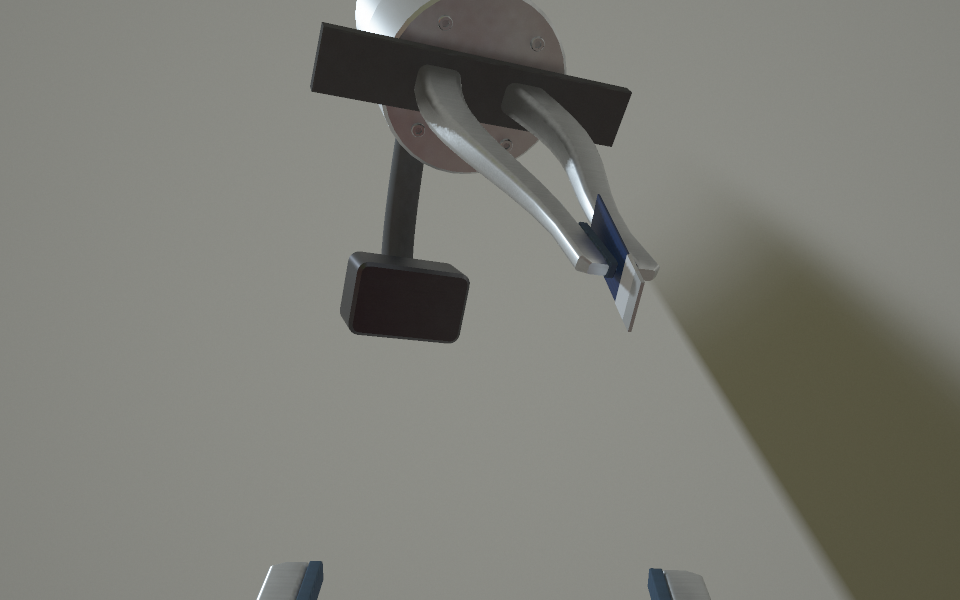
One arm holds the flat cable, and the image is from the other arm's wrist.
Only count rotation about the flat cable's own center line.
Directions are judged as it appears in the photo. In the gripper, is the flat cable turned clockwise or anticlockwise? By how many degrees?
13 deg anticlockwise

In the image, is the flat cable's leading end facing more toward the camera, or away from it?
Toward

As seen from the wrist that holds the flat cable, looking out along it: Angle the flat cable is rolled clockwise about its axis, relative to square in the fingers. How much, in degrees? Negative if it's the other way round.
13
